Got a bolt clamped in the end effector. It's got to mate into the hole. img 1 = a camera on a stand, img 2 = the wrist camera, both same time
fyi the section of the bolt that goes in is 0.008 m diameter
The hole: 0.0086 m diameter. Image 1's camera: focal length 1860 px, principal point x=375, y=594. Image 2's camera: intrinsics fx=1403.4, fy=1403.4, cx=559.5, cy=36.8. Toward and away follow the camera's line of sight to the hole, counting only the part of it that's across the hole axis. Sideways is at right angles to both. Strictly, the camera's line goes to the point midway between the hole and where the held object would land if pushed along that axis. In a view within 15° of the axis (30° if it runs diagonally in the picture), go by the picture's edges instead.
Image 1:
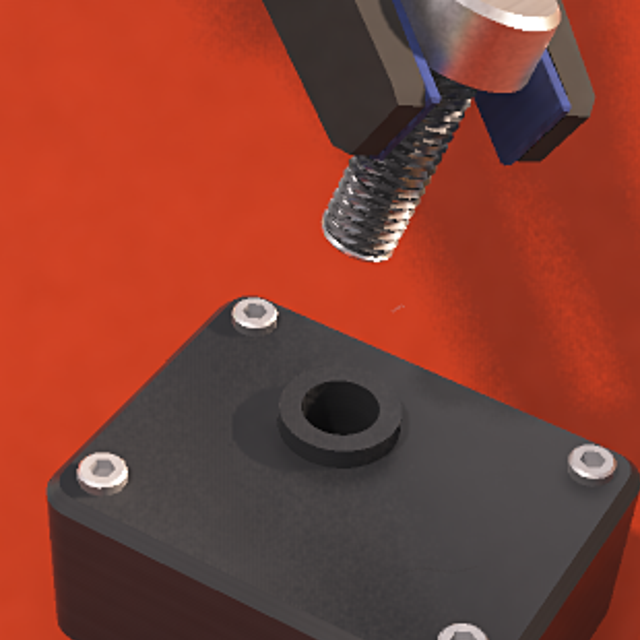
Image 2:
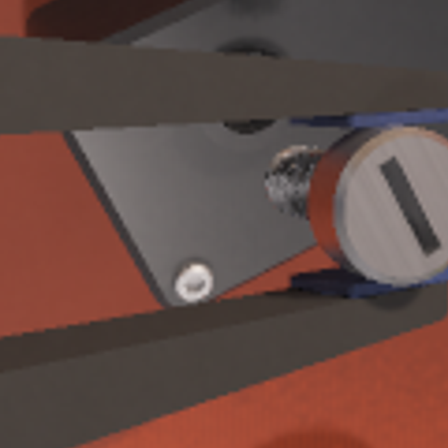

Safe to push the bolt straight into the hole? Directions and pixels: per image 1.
No. Swing the bolt's back end 19.4° left and 7.6° towards the camera, pivoting on its tip. Then slide it straight in.
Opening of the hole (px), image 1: x=340, y=407
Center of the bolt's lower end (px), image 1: x=355, y=239
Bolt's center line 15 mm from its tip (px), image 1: x=418, y=113
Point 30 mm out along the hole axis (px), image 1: x=359, y=181
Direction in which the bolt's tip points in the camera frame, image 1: [-0.41, 0.68, 0.61]
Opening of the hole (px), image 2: x=250, y=103
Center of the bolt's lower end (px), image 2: x=296, y=179
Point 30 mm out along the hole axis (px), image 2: x=313, y=208
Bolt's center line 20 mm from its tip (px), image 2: x=367, y=196
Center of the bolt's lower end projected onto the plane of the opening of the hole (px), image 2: x=249, y=102
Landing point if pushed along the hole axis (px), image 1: x=341, y=406
